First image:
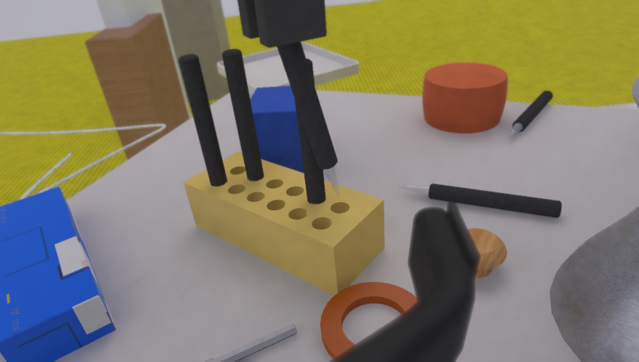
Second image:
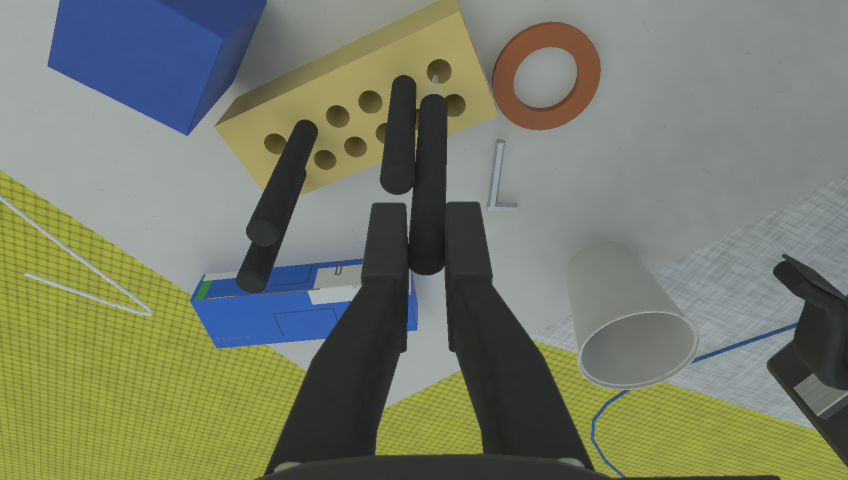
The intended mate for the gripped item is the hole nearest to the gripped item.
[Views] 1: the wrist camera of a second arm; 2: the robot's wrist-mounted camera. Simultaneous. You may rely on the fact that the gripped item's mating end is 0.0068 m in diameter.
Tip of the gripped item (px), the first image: (338, 195)
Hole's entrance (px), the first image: (340, 207)
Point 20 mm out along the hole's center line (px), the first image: (337, 175)
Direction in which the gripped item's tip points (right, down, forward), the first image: [0.28, 0.79, 0.54]
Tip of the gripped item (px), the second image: (435, 76)
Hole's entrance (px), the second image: (439, 71)
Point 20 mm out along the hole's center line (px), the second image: (440, 89)
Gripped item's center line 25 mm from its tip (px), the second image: (433, 112)
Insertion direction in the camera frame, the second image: [-0.01, -0.60, 0.80]
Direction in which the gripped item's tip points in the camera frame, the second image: [0.04, -0.74, 0.67]
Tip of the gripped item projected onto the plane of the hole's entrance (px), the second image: (435, 70)
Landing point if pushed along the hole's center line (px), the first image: (339, 205)
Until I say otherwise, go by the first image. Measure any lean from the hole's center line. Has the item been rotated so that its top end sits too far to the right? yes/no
no
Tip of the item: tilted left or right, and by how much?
Right by 11°
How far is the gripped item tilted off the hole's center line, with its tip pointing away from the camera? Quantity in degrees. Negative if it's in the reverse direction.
3
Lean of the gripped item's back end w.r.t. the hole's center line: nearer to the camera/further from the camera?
Nearer
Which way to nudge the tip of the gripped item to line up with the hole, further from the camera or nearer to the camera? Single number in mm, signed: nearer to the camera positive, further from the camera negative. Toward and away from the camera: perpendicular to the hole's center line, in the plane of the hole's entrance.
1.7
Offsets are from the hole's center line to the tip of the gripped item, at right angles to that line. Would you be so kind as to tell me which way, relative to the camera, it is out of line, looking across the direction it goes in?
Away from the camera
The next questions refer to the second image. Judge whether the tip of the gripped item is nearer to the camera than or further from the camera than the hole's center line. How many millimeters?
0.7 mm nearer
